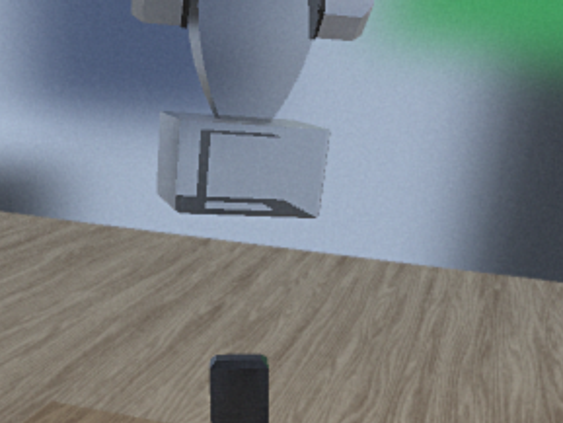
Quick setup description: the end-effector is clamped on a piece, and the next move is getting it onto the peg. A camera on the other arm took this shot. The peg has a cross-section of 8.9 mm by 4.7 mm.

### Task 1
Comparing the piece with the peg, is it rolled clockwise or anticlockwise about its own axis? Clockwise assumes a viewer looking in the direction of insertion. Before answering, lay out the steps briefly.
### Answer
Across its leading end, its midline runs from (165, 203) to (301, 208)
Matched to the peg, that would run from (164, 199) to (305, 212)
So it's rolled about 16° anticlockwise
Answer: anticlockwise
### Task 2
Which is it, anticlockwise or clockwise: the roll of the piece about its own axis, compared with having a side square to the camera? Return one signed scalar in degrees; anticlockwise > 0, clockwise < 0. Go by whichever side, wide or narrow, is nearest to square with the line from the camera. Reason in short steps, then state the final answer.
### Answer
Across its leading end, its midline runs from (165, 203) to (301, 208)
Square to the camera, that would run from (164, 199) to (305, 212)
So it's rolled about 16° anticlockwise
Answer: +16
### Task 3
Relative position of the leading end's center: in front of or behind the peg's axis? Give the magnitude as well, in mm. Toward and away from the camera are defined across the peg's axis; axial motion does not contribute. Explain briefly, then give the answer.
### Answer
Leading end at (234, 206), peg at (238, 356)
Gap along the axis ≈ 22.6 mm
Pushed straight on, it lands at (237, 366)
Its miss has a component of 9.9 px toward the viewer
Scale that way ≈ 2.28 px/mm
Offset = 9.9 / 2.28 = 4.3 mm
Answer: 4.3 mm in front
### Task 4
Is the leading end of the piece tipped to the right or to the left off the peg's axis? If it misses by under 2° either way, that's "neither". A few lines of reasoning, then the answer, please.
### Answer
Leading end at (234, 206)
20 mm back along its center line: (250, 36)
If it were straight, that would be at (231, 35)
The difference has a component of 18.2 px to the right
At about 8.22 px/mm, that's 18.2 / 8.22 = 2.2 mm
Its back end leans asin(2.2 / 20) = 6° that way, so its leading end points to the left
Answer: left
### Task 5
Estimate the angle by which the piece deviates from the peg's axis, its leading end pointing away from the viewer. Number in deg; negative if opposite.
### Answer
0
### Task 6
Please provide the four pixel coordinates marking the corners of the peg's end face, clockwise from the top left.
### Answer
(216, 354), (261, 353), (261, 359), (215, 360)
